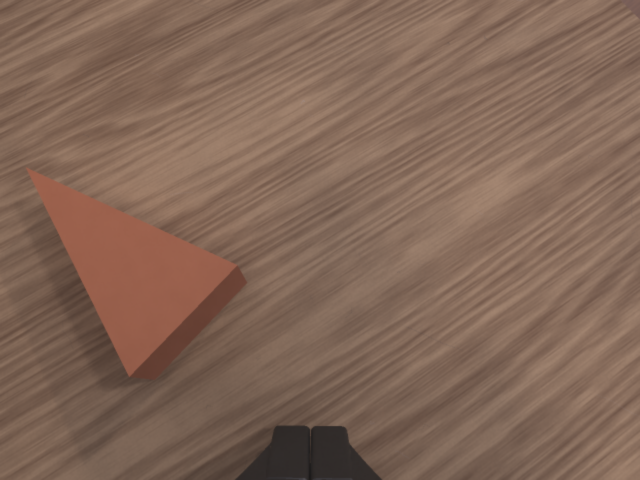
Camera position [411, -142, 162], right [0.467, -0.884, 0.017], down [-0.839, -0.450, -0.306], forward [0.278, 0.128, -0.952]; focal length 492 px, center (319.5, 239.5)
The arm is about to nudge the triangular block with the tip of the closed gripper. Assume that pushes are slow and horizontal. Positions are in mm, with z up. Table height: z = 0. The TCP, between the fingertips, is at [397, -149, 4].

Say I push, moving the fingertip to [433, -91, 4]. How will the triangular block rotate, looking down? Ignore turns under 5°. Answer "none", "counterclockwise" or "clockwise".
counterclockwise
